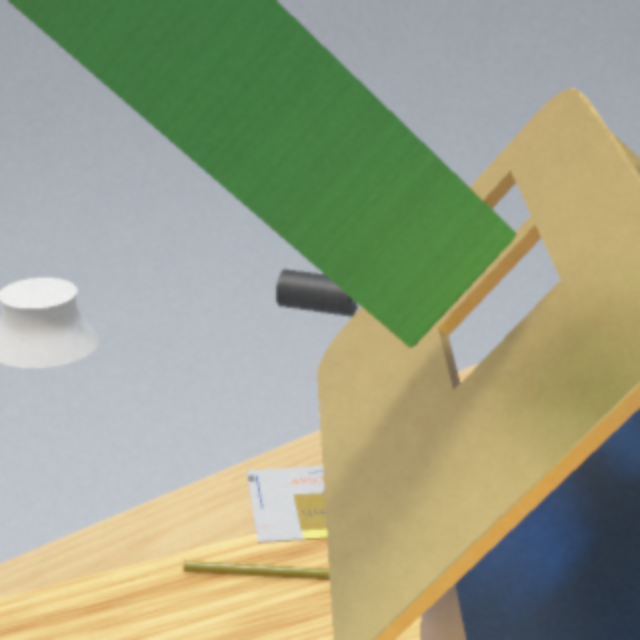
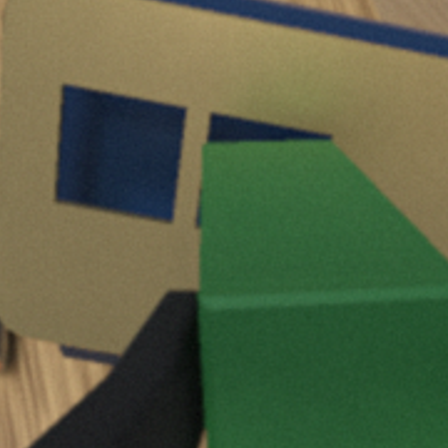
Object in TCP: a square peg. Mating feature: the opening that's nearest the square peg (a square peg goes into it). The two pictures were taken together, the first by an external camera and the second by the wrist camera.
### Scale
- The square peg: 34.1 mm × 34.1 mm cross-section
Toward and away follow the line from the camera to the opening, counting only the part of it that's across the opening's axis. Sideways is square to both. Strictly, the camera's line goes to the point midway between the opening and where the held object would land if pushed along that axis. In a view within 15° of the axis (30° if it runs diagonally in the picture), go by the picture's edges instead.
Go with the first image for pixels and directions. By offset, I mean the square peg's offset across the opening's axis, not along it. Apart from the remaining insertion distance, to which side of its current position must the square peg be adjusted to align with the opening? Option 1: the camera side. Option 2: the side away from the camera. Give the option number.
2
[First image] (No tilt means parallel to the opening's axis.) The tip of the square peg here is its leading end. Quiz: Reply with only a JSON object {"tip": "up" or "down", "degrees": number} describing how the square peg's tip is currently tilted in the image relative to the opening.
{"tip": "down", "degrees": 4}
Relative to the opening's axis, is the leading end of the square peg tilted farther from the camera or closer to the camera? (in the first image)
farther
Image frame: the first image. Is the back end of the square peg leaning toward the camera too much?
Yes
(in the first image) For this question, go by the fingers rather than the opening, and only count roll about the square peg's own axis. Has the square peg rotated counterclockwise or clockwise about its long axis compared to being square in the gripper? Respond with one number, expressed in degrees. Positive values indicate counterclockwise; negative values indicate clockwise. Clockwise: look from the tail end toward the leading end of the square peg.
0
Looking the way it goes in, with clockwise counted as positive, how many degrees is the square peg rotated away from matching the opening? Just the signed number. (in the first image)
-11
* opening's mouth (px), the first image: (495, 305)
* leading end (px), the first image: (441, 270)
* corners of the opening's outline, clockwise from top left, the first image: (535, 224), (560, 279), (453, 390), (437, 327)
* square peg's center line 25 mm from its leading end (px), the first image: (367, 203)
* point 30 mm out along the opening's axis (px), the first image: (400, 230)
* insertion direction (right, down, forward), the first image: [0.78, 0.54, 0.31]
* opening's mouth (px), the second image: (262, 182)
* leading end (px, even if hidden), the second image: (268, 204)
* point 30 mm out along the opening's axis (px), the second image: (252, 213)
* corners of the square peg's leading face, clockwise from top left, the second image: (207, 147), (326, 144), (327, 257), (213, 262)
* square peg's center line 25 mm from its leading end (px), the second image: (276, 226)
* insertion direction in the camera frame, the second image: [0.01, -0.39, 0.92]
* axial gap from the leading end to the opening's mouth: 17 mm
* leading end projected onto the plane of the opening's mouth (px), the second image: (273, 187)
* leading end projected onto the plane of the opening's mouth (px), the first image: (495, 312)
